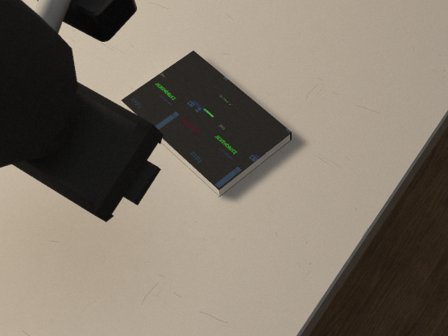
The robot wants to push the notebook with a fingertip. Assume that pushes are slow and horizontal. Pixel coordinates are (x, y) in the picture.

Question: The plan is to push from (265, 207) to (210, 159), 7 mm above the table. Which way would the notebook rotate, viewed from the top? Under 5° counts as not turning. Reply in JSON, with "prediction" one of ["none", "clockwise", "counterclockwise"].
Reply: {"prediction": "clockwise"}
